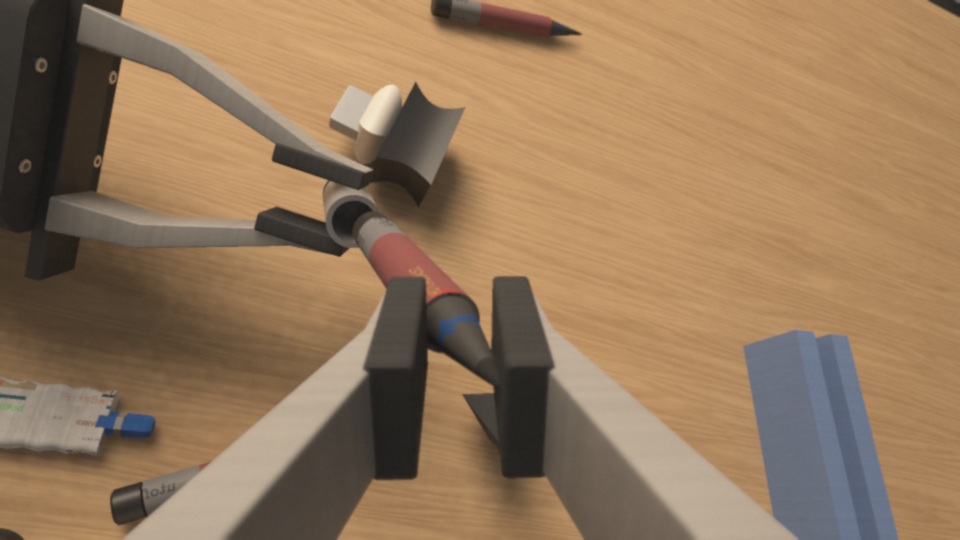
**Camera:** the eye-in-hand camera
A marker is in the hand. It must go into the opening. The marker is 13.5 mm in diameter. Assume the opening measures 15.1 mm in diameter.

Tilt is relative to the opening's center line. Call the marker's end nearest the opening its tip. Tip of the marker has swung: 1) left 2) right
1
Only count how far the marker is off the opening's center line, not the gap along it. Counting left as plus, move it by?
5.1 mm
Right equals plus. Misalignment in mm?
5.1 mm
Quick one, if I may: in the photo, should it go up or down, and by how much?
Up, 0.6 mm
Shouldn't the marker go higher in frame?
Yes
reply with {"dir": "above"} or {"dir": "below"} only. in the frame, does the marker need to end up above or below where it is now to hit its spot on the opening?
{"dir": "above"}
